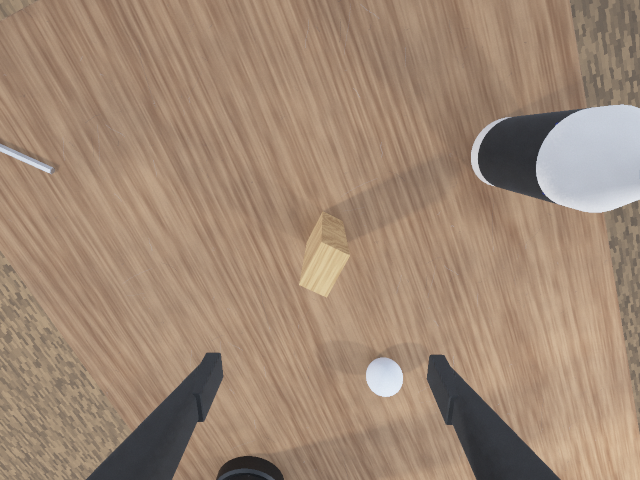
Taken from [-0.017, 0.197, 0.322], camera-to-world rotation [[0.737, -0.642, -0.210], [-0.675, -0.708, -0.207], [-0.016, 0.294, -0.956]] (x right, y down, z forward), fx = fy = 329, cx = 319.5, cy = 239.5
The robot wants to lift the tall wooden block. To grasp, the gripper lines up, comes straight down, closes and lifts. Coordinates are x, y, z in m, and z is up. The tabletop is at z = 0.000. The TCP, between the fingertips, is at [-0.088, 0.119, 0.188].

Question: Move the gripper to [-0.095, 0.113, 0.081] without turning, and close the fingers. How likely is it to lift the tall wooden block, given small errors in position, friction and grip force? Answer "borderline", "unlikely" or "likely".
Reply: unlikely

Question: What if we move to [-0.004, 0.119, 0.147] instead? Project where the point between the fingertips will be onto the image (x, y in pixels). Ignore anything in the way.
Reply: [438, 230]

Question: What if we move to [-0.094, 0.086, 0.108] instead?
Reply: [349, 327]
